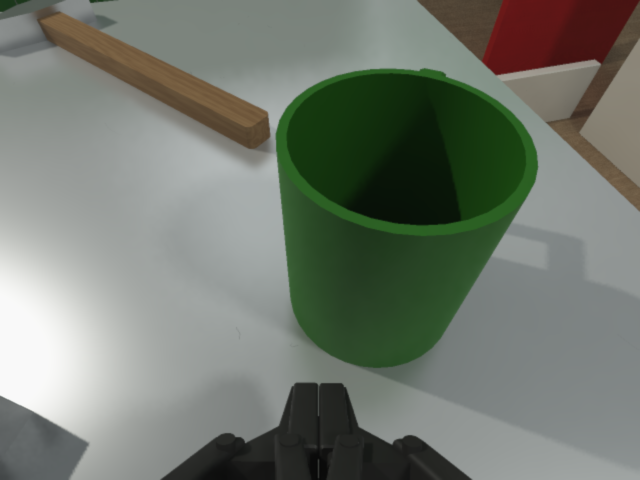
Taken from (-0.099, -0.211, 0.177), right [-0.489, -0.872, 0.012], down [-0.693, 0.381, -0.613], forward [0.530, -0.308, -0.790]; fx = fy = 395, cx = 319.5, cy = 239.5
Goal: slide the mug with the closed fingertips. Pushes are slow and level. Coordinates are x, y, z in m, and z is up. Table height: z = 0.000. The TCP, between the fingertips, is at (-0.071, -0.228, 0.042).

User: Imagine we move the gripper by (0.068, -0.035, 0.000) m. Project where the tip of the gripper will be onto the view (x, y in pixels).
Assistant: (313, 229)

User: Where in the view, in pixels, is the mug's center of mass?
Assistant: (384, 229)

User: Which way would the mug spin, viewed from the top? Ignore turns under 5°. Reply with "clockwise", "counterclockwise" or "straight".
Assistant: clockwise

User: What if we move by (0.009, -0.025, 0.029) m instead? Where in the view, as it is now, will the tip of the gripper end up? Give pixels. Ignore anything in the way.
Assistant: (377, 316)

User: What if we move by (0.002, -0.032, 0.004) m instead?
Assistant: (398, 358)

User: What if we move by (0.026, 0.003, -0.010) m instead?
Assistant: (276, 360)
